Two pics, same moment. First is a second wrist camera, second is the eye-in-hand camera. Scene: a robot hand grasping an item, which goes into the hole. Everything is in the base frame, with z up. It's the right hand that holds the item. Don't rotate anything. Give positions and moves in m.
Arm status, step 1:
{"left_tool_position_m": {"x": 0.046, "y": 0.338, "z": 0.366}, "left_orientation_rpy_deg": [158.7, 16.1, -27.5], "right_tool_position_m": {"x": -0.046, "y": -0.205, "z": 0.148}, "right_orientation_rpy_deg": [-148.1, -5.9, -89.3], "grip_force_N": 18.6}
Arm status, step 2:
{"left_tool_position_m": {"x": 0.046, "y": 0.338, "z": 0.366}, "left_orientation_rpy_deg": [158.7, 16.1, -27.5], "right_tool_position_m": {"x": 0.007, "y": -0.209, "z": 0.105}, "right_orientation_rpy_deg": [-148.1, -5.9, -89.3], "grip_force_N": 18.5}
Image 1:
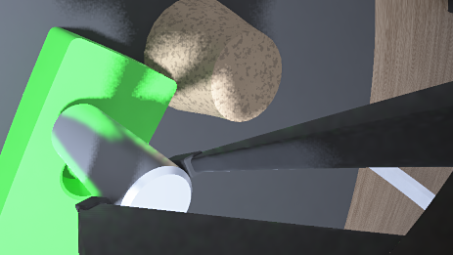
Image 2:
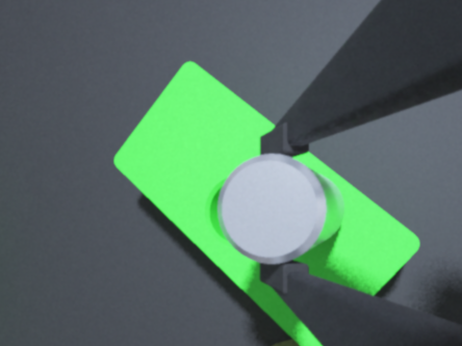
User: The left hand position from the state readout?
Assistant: {"x": 0.046, "y": 0.338, "z": 0.366}
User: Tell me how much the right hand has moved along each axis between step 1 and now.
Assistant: {"x": 0.053, "y": -0.004, "z": -0.043}
